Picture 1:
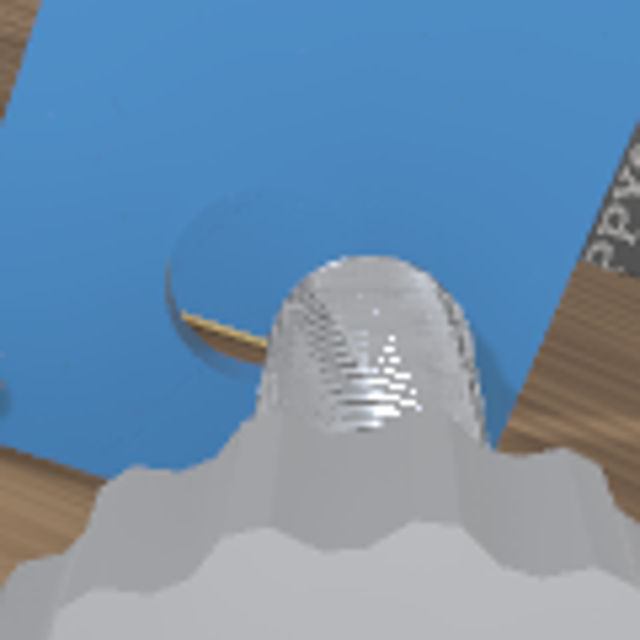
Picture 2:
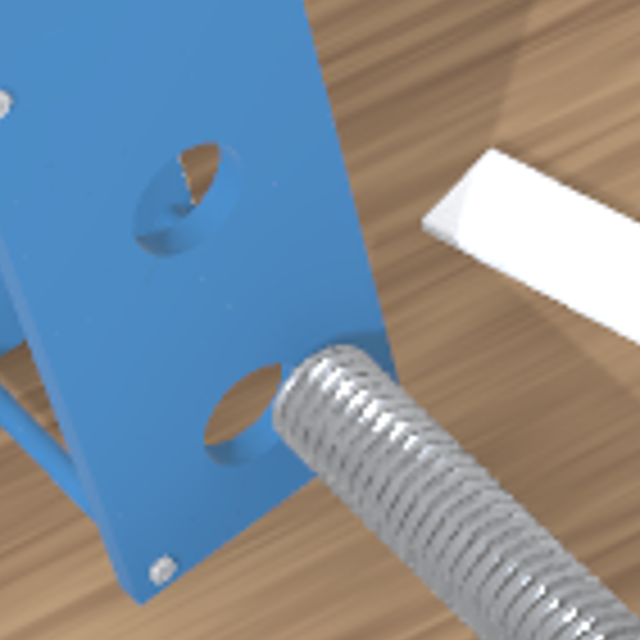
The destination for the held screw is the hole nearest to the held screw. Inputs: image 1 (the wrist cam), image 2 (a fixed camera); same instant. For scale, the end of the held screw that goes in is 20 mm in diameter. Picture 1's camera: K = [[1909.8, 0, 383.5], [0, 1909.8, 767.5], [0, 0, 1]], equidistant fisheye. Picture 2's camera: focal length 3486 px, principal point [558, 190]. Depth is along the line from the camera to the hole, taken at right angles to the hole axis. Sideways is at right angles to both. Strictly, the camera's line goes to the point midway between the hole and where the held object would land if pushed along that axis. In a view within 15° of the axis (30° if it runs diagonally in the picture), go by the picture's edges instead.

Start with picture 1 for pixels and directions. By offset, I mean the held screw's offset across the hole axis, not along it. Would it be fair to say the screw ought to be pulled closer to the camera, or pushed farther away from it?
pulled

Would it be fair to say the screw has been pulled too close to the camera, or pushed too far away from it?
pushed

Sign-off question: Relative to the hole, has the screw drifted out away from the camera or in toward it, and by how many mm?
Out away from the camera, 5.4 mm

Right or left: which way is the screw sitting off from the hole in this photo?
right

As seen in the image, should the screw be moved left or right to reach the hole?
Left

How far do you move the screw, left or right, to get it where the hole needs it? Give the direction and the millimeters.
9.9 mm left
